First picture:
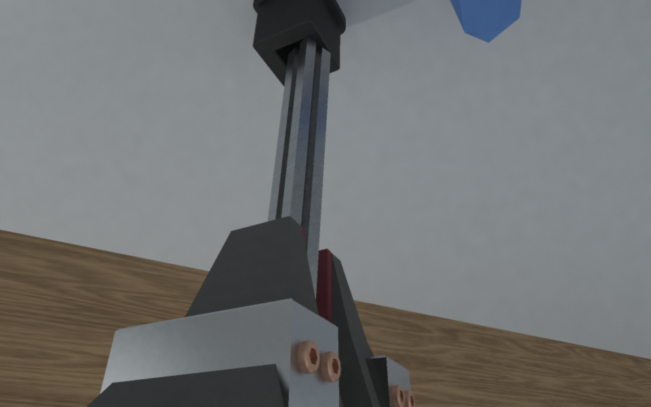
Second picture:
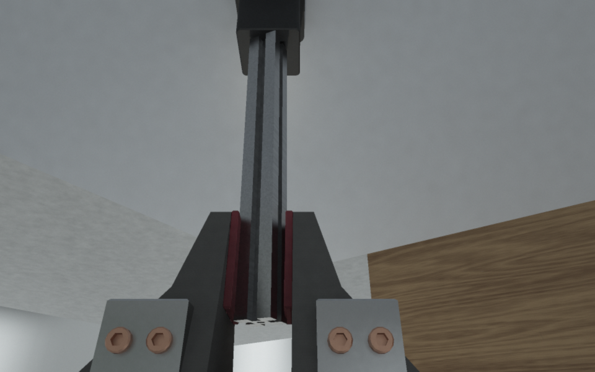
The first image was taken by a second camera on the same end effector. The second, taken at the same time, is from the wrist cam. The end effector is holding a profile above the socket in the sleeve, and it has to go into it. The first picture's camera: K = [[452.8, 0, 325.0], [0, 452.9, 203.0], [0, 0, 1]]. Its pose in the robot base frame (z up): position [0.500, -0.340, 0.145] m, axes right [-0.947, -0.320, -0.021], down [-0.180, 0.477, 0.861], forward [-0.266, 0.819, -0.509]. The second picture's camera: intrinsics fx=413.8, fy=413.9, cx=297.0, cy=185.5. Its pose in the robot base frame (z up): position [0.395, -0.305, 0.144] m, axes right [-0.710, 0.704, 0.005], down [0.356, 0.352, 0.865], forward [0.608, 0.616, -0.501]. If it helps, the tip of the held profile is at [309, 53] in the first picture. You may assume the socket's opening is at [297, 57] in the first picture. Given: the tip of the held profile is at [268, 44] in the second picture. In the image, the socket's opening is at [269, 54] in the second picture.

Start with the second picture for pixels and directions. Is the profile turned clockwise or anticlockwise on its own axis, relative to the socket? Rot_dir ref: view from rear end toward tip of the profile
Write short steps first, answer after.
Across its tip, its midline runs from [256, 48] to [281, 40]
Matched to the socket, that would run from [254, 44] to [282, 44]
So it's rolled about 22° anticlockwise
Answer: Anticlockwise

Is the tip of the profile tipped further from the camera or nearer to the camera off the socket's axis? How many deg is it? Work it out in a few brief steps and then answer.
If it were straight, the profile would be seen about 41° from end-on
It's seen about 43° from end-on
Its rear end leans 43 - 41 = 2° further from the camera, so its tip points nearer to the camera
Answer: Nearer, 2 deg

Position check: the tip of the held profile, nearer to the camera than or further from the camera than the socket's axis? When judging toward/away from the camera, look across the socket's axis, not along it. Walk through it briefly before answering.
The second picture: tip at [268, 44], socket at [269, 54]
The first picture: tip at [309, 53], socket at [297, 57]
Let g be the gap along the axis, d the offset away from the second picture's camera, and s the offset to the right in the second picture
s ≈ -0.5 mm
In the second picture it looks -3.2 mm out along the axis: 0.67 g + 0.74 d = -3.2
In the first picture it looks 3.9 mm across the axis (right is positive): -0.89 d + 0.47 s = 3.9
Solving: g = 0.4 mm, d = -4.6 mm
Answer: Nearer

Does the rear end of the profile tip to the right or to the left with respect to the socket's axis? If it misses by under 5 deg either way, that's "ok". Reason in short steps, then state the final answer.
Tip at [268, 44]
50 mm back along its center line: [265, 163]
If it were straight, that would be at [263, 160]
The difference has a component of 1.7 px to the right
At about 3.33 px/mm, that's 1.7 / 3.33 = 0.5 mm
Its rear end leans asin(0.5 / 50) = 1° that way, so its tip points to the left
Answer: ok

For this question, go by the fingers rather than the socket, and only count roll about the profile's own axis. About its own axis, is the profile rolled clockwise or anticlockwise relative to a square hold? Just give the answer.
Anticlockwise
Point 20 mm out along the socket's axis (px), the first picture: [294, 102]
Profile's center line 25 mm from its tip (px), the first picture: [304, 111]
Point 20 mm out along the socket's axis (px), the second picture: [268, 95]
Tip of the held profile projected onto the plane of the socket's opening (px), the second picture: [268, 44]
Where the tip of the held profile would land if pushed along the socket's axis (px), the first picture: [309, 52]

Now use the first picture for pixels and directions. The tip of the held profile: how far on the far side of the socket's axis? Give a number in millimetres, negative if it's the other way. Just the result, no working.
-2.5

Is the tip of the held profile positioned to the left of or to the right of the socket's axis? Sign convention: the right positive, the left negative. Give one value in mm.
4.0

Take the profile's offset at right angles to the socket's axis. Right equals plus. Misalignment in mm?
4.0 mm
